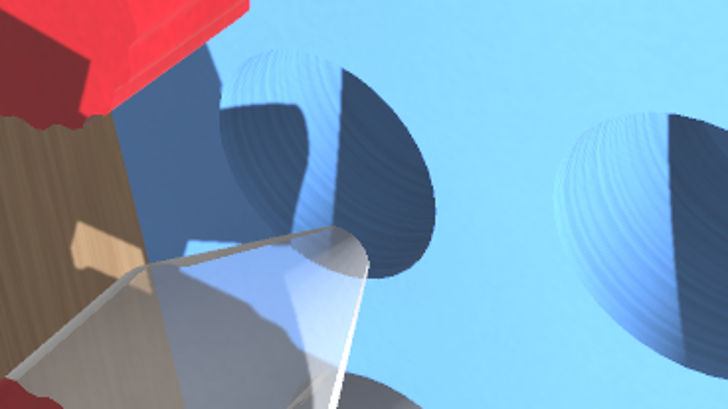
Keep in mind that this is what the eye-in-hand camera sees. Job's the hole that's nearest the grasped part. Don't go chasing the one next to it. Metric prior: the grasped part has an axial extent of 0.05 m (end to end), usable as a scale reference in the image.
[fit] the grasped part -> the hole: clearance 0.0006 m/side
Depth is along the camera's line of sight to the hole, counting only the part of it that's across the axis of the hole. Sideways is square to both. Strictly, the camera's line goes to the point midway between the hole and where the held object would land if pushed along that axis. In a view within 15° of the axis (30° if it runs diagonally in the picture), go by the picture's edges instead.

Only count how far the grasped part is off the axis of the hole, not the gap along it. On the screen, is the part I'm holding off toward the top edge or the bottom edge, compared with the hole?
bottom
